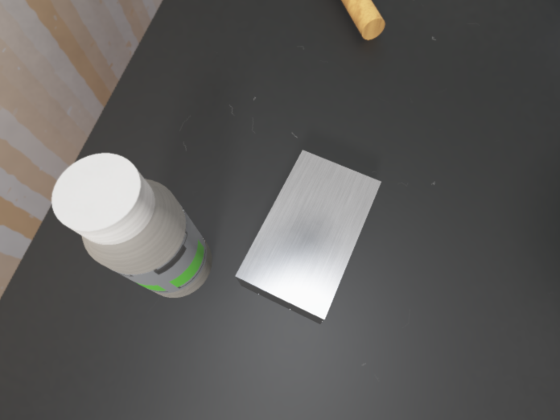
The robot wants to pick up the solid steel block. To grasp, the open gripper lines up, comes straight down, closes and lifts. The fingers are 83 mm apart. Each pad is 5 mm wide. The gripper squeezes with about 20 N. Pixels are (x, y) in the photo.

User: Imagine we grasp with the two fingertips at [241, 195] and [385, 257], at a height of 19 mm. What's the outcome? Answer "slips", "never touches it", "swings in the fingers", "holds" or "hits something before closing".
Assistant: holds
